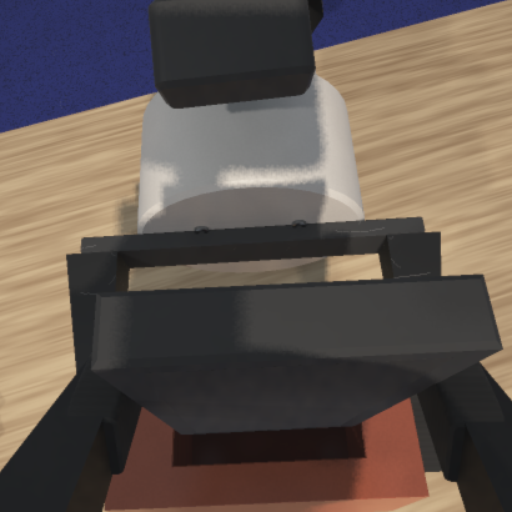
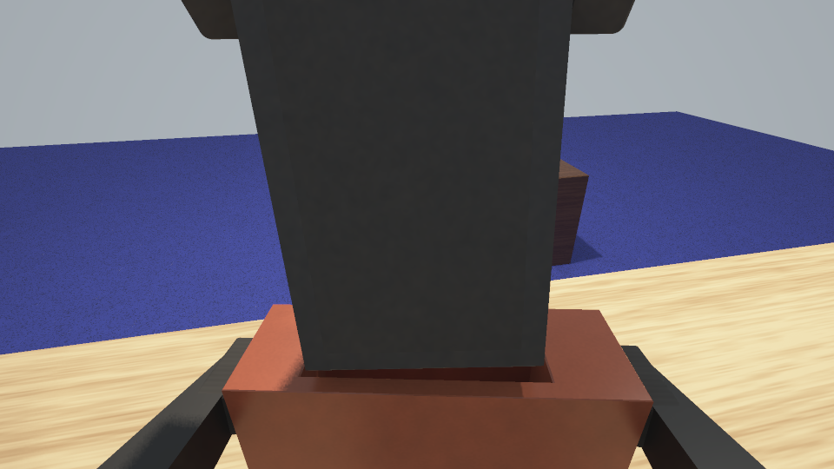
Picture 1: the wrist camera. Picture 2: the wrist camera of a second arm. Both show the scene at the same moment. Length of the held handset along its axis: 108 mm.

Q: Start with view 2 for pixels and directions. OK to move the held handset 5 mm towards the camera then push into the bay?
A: Not yet. That move goes the wrong way. Swing the held handset's back end 3 deg right and 6 deg towards the camera, pivoting on its tip. Shift the held handset 5 mm away from the camera. Then push it straight in.
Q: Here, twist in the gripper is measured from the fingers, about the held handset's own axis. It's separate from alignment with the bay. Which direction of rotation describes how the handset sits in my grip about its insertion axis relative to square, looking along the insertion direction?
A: Counterclockwise
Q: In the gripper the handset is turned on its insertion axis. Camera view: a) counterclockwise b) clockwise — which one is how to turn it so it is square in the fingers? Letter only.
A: b
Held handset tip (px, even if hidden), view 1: (267, 413)
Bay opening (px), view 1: (267, 433)
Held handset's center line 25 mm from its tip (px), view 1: (270, 402)
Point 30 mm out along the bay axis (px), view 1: (264, 411)
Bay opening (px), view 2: (425, 353)
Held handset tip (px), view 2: (423, 356)
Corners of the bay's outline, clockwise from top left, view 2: (318, 329), (536, 334), (552, 381), (300, 375)
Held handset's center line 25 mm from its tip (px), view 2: (416, 251)
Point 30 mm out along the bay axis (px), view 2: (425, 239)
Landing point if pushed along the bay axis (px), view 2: (423, 369)
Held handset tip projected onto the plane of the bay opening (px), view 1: (267, 415)
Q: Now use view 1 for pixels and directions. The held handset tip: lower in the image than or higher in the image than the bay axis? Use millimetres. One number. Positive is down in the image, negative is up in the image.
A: -5
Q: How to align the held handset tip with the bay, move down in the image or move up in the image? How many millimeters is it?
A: 5 mm down
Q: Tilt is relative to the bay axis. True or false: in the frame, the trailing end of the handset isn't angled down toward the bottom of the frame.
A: False
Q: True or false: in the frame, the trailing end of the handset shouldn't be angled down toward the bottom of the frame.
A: True
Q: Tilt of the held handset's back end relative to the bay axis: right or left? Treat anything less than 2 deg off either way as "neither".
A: Right
